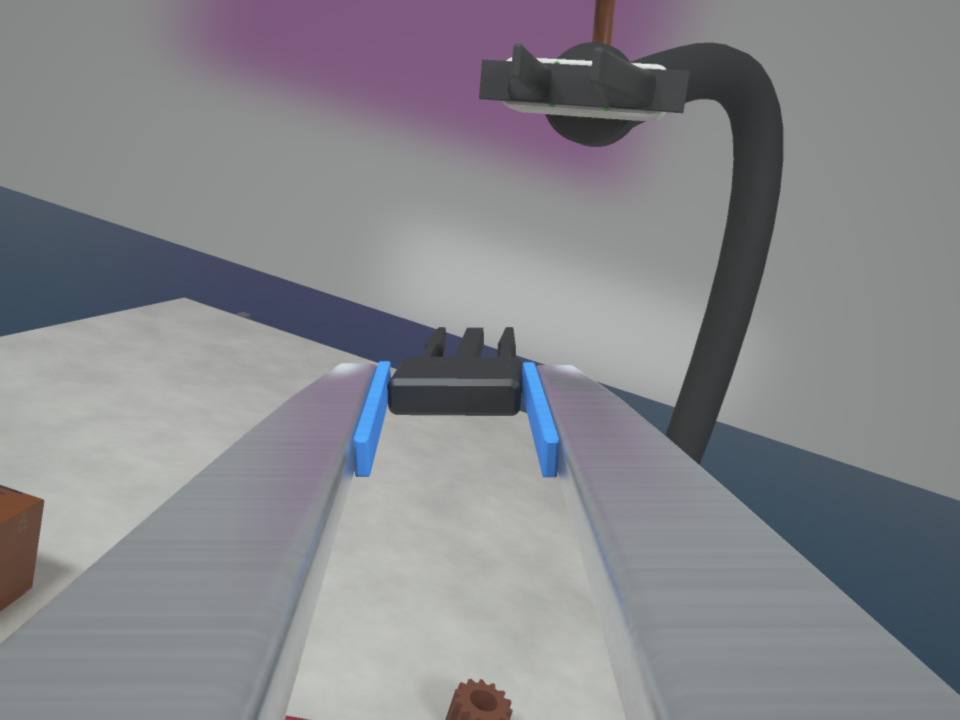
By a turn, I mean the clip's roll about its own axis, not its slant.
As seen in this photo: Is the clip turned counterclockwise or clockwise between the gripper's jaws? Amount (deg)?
2° counterclockwise
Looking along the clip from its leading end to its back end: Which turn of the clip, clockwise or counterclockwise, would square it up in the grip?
Counterclockwise
